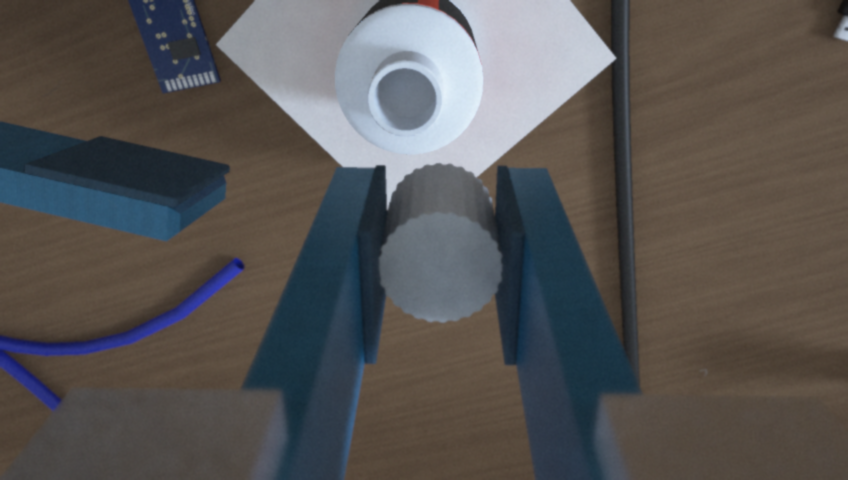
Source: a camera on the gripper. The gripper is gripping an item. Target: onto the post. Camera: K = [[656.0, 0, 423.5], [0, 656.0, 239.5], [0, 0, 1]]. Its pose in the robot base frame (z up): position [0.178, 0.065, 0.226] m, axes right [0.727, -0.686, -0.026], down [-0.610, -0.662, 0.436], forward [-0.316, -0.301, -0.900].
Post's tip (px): (405, 100)
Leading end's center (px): (440, 212)
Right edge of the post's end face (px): (443, 103)
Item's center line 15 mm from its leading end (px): (440, 248)
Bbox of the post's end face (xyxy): [367, 61, 443, 137]
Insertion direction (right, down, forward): [0.03, -0.44, 0.90]
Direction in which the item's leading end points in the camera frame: [0.03, -0.44, 0.90]

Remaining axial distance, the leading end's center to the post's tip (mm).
Unclear from nearly end-on: about 0 to 13 mm. A look from the side would settle it.
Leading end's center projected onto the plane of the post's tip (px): (440, 195)

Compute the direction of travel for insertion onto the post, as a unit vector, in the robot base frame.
[0.00, 0.00, -1.00]

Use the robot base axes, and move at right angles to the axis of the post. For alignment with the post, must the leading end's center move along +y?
Yes

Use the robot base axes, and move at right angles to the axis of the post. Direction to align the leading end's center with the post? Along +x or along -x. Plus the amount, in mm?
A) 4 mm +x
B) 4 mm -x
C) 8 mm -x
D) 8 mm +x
D

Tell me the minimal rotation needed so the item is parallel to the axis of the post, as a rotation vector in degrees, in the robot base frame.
[0, 0, 0]

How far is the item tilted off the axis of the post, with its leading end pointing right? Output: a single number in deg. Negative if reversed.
0.0

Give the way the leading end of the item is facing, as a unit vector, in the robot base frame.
[0.00, 0.00, -1.00]

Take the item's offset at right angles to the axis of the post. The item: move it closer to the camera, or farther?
Closer

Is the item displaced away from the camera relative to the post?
Yes
